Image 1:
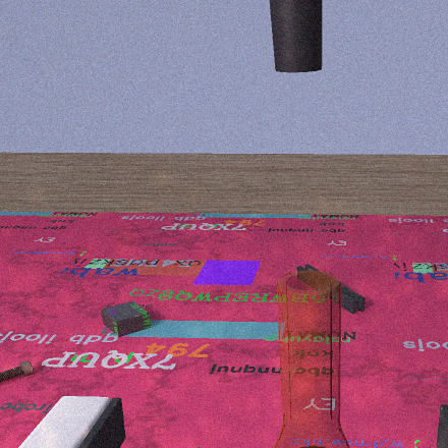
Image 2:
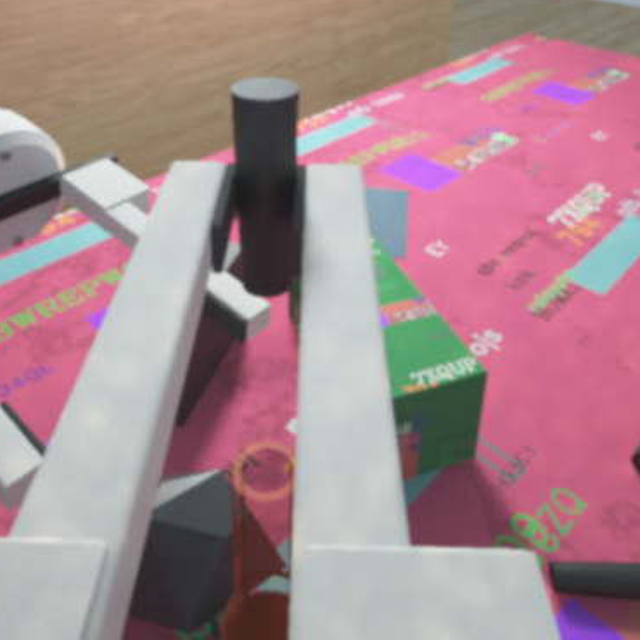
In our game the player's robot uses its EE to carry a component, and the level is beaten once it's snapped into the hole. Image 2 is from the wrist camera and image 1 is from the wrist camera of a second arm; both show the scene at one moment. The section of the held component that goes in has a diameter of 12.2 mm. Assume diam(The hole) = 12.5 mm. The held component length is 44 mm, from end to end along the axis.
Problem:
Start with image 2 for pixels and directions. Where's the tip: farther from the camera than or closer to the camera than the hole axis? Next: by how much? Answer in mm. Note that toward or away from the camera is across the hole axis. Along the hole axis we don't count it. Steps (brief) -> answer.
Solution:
Image 2: tip at [267, 283], hole at [266, 469]
Image 1: tip at [298, 69], hole at [309, 281]
Let g be the gap along the axis, d the offset away from image 2's camera, and s the offset to the right in image 2
s ≈ 0.3 mm
In image 2 it looks 35.5 mm out along the axis: 0.64 g + 0.76 d = 35.5
In image 1 it looks 48.7 mm out along the axis: 0.93 g - 0.25 d + 0.27 s = 48.7
Solving: g = 52.9 mm, d = 2.2 mm
Final answer: Farther, 2.2 mm
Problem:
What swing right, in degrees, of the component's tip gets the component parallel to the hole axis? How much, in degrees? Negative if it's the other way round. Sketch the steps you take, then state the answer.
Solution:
Tip at [267, 283]
30 mm back along its center line: [265, 154]
If it were straight, that would be at [266, 156]
The difference has a component of 0.6 px left
At about 5.1 px/mm, that's 0.6 / 5.1 = 0.1 mm
Its top leans asin(0.1 / 30) = 0° that way
Final answer: 0
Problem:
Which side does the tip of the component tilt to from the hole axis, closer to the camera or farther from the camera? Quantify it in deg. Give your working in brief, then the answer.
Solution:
If it were straight, the component would be seen about 54° from end-on
It's seen about 55° from end-on
Its top leans 55 - 54 = 1° farther from the camera, so its tip points closer to the camera
Final answer: Closer, 1°
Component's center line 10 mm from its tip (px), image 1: [296, 21]
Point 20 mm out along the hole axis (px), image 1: [307, 208]
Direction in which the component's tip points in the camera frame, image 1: [0.02, 0.87, 0.50]
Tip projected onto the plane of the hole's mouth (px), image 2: [268, 463]
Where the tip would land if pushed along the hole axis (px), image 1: [303, 282]
